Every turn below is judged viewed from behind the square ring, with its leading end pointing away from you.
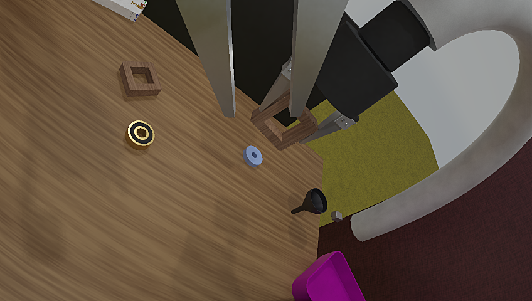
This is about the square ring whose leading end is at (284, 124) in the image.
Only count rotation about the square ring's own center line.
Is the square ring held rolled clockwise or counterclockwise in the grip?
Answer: counterclockwise
